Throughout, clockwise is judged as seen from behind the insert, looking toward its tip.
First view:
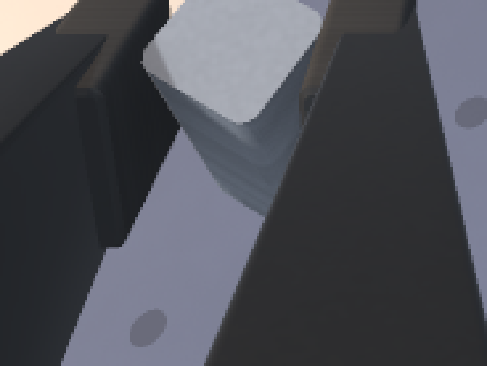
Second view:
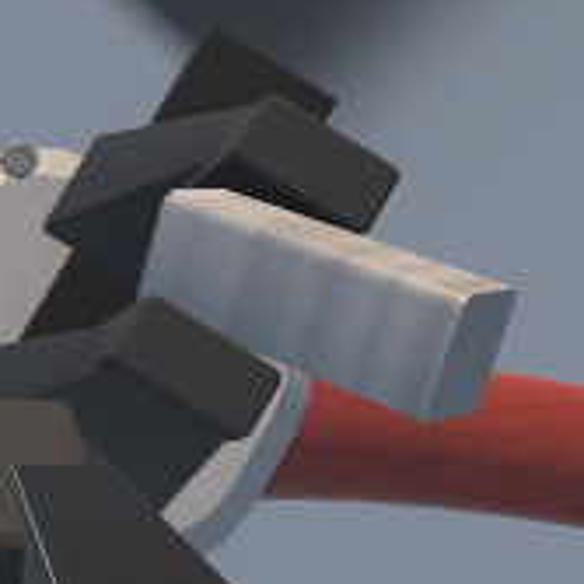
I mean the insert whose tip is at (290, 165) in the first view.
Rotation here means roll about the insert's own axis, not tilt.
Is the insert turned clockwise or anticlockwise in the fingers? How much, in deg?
Clockwise, 31 degrees
